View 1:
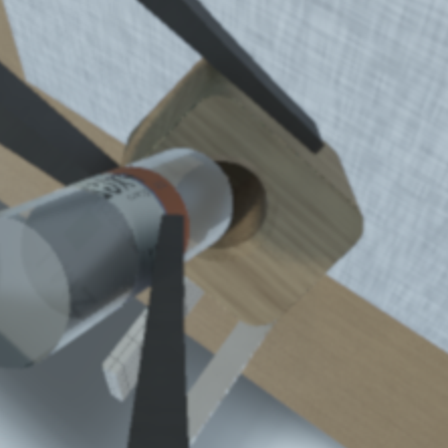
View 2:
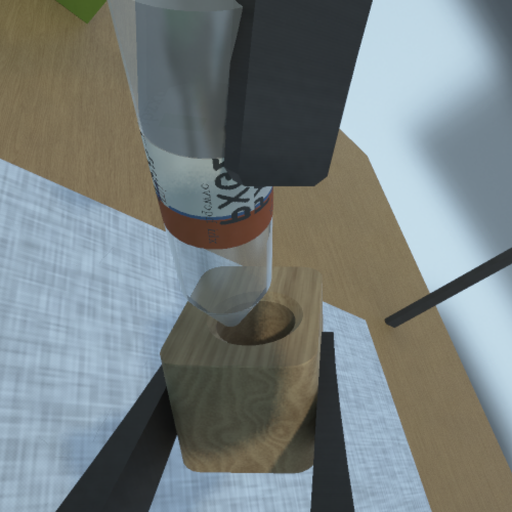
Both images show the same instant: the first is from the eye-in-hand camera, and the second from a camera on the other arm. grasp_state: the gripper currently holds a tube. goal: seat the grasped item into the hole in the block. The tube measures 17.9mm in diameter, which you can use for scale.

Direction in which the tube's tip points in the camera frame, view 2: [-0.12, 0.63, 0.77]

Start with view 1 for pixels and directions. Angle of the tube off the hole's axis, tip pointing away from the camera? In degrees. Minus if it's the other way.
11.8

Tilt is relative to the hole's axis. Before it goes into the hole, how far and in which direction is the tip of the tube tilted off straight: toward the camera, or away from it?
11.8° away from the camera
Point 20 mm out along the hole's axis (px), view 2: (249, 240)
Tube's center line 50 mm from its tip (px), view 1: (86, 249)
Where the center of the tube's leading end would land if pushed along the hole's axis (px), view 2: (232, 328)
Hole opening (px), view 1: (220, 209)
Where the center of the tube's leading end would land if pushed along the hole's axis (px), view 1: (216, 177)
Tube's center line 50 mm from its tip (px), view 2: (209, 131)

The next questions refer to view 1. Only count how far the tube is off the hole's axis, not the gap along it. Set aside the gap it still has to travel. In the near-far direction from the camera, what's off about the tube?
It's too near the camera.

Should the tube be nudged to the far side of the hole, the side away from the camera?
Yes

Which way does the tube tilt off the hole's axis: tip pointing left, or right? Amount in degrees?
Right, 21.1°
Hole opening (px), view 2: (255, 315)
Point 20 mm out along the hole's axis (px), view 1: (221, 257)
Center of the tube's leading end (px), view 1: (217, 182)
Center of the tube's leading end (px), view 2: (231, 318)
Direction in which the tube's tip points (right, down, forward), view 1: [0.36, -0.05, 0.93]

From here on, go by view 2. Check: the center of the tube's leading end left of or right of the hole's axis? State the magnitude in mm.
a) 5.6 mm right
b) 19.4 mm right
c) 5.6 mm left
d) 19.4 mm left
c

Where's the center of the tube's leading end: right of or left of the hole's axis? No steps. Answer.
Left

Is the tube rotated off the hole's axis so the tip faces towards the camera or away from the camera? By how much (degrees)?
Away, 24.0°
